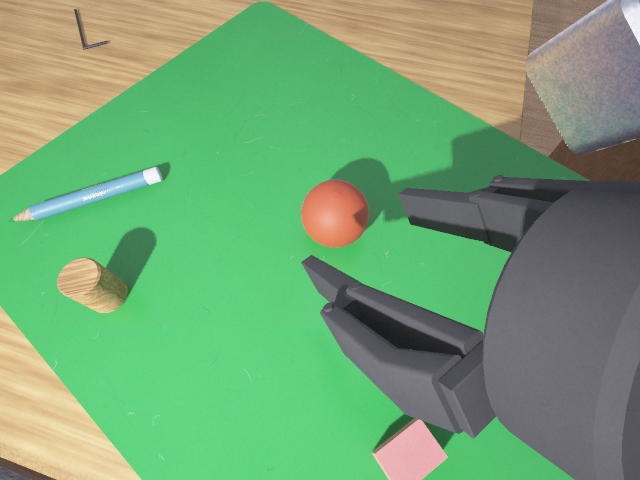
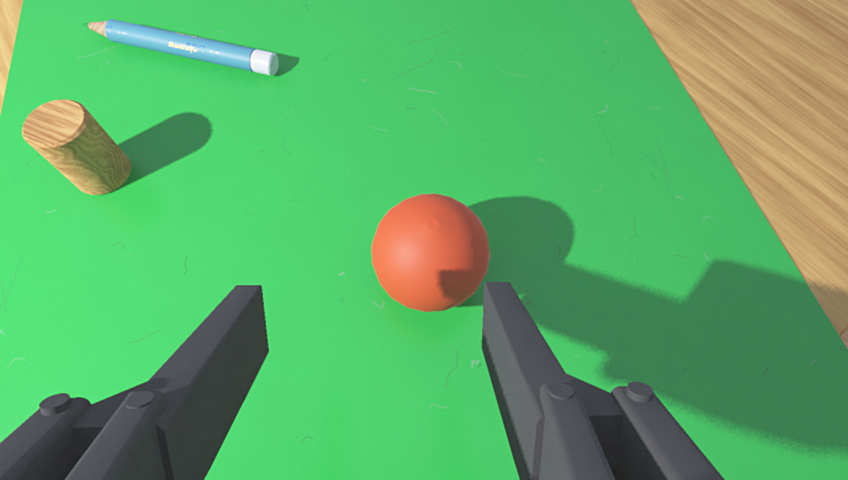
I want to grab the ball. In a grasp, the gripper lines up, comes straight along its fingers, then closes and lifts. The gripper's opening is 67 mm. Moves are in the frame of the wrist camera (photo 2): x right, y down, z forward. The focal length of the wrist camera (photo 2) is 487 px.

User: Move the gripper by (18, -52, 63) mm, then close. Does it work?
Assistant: No.
